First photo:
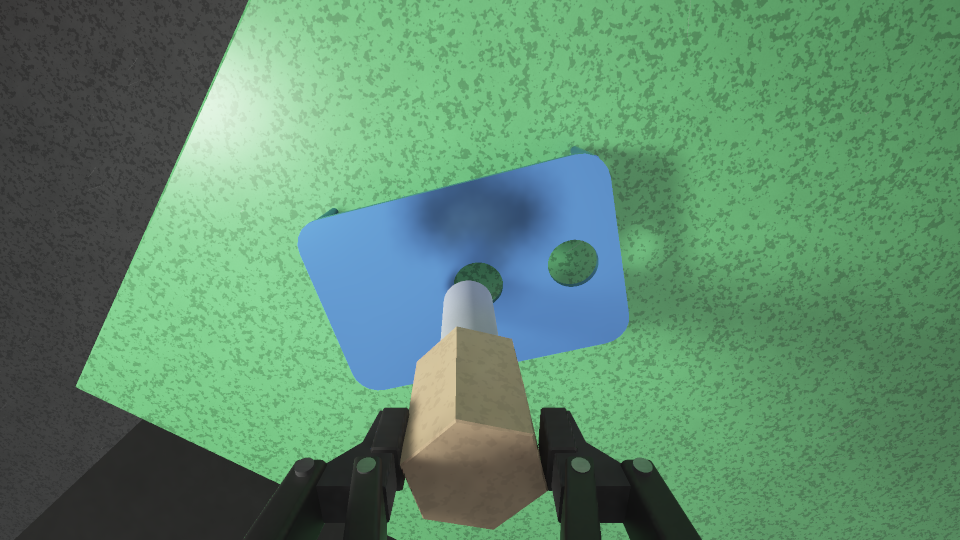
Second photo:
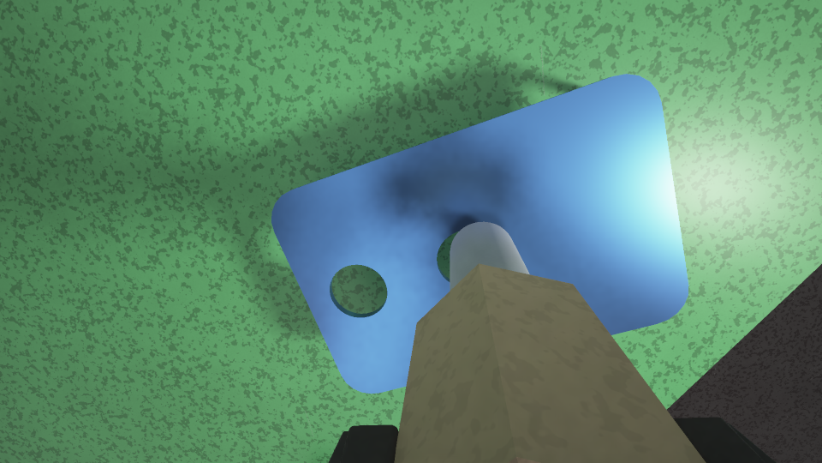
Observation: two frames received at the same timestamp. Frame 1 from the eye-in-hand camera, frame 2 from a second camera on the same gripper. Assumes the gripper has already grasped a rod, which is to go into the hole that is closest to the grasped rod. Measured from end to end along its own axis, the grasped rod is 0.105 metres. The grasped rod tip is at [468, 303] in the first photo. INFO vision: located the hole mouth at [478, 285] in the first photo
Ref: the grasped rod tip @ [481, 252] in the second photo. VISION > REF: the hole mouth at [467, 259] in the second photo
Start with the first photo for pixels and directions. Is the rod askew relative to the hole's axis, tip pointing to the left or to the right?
left
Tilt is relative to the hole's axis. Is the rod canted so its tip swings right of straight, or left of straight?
Left
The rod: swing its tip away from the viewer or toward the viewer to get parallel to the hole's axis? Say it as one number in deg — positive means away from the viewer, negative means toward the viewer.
0
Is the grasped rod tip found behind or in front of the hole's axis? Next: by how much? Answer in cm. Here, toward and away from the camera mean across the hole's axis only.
behind, 0.61 cm
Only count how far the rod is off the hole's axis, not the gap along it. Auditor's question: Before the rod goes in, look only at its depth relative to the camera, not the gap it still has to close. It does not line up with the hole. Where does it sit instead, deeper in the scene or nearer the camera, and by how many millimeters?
Deeper in the scene, 6.1 mm
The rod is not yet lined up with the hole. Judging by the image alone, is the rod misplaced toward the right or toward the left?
Toward the left
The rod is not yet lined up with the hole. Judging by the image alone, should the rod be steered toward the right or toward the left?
Toward the right
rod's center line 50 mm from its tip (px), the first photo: [470, 360]
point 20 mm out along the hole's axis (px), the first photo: [478, 303]
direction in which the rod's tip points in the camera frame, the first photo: [-0.05, -0.37, 0.93]
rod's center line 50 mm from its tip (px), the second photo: [498, 322]
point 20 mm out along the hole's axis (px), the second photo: [472, 279]
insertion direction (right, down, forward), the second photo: [0.06, -0.29, 0.96]
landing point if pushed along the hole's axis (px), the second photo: [479, 245]
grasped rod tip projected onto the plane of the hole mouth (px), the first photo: [468, 295]
